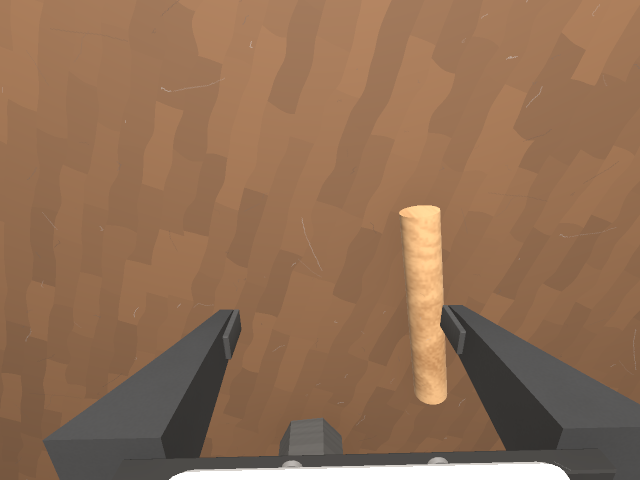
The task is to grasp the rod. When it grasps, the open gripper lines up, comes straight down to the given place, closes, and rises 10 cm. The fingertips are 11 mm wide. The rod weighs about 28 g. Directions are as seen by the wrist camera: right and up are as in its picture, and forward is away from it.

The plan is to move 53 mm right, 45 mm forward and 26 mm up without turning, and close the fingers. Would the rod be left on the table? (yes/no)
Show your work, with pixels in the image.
Open fingertips: (347, 258) and (500, 255)
Their height above the table: 3 mm
Way in: clear.
The fingers overlap it by 18 mm from their tips.
Width at the pads: 22 mm
Once gripped, the pads press on it about 5° from head-on.
Weight: about 28 g
Center of mass: (425, 311), 34 mm horizontally from the middle of where it's gripped
The pads can hold that.
Answer: no

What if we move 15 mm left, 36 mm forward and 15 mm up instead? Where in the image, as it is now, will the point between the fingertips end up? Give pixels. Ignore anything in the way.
(311, 277)

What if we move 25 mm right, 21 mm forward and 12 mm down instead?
(386, 330)
